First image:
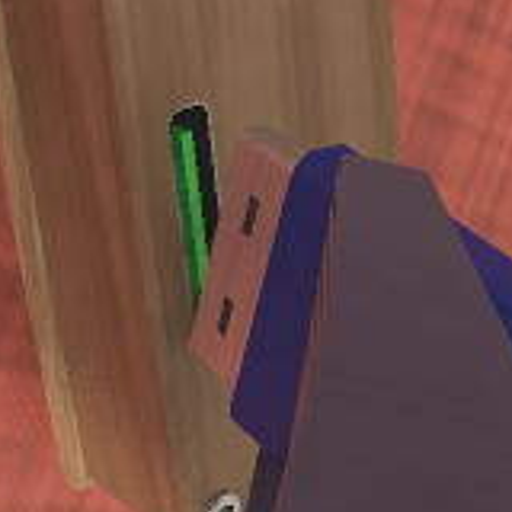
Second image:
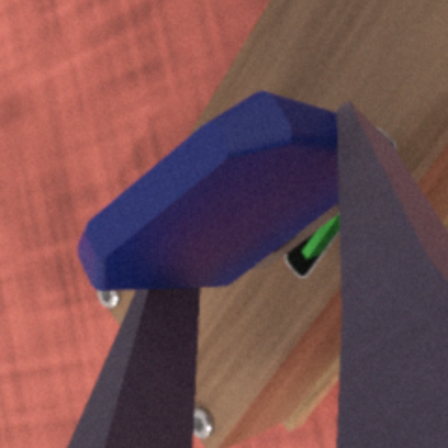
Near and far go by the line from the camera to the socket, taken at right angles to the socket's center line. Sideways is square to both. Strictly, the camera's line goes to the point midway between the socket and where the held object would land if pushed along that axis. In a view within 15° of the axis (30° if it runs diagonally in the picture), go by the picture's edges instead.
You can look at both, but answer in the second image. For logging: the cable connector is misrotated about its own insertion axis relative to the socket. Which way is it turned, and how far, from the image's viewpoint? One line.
clockwise 12 degrees
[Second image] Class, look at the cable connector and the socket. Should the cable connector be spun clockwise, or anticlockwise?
anticlockwise
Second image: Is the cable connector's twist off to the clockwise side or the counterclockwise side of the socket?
clockwise
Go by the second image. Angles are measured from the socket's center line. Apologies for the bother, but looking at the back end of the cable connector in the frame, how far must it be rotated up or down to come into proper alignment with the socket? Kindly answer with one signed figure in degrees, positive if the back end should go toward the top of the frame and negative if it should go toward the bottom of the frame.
-8°
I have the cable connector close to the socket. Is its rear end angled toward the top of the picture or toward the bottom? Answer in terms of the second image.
Top
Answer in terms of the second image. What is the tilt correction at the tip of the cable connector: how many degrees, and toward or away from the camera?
12° toward the camera
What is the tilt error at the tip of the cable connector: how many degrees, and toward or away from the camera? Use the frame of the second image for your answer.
12° away from the camera
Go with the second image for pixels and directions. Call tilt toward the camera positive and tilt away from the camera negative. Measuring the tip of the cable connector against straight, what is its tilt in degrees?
-12°
